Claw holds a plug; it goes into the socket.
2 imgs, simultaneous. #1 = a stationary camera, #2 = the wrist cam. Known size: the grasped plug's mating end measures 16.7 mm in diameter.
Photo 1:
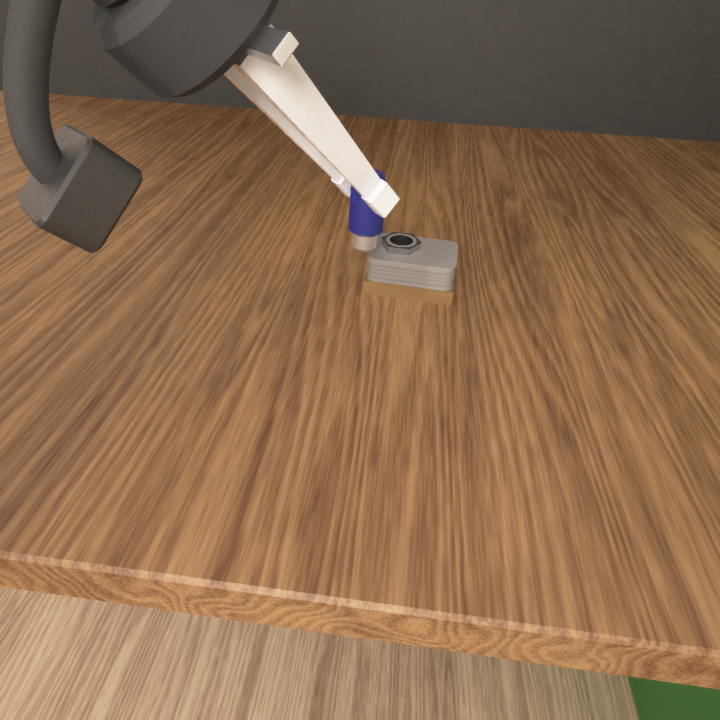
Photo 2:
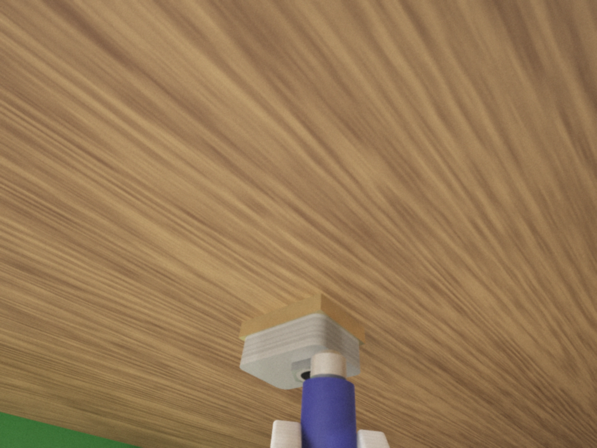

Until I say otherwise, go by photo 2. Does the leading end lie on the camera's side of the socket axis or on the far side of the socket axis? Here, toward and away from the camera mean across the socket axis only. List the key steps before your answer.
Photo 2: leading end at (328,354), socket at (315,376)
Photo 1: leading end at (363,248), socket at (401,240)
Let g be the gap along the axis, d the offset away from photo 2's camera, and s the offset to the right in photo 2
s ≈ 6.3 mm
In photo 2 it looks -10.2 mm out along the axis: 0.94 g + 0.35 d - 0.01 s = -10.2
In photo 1 it looks -25.1 mm across the axis (right is positive): 0.67 d - 0.75 s = -25.1
Solving: g = 0.5 mm, d = -30.4 mm
Final answer: camera's side
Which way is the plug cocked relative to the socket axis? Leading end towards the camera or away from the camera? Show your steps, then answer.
Leading end at (328,354)
30 mm back along its center line: (328,426)
If it were straight, that would be at (328,425)
The difference has a component of 1.2 px away from the camera
At about 0.67 px/mm, that's 1.2 / 0.67 = 1.8 mm
Its tail end leans asin(1.8 / 30) = 3° that way, so its leading end points towards the camera
Final answer: towards
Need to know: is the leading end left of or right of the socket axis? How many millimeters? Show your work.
Leading end at (328,354), socket at (315,376)
Gap along the axis ≈ 0.5 mm
Pushed straight in, it lands at (328,353)
Its miss has a component of 12.3 px right
Scale that way ≈ 1.94 px/mm
Offset = 12.3 / 1.94 = 6.3 mm
Final answer: 6.3 mm right
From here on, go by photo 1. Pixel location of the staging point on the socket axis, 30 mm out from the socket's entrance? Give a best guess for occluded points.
(405,199)
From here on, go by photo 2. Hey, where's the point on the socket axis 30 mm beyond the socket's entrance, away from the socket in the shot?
(313,441)
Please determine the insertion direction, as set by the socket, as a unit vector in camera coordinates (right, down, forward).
[0.08, -0.70, 0.71]
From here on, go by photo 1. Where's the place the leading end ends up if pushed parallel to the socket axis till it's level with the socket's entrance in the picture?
(363,249)
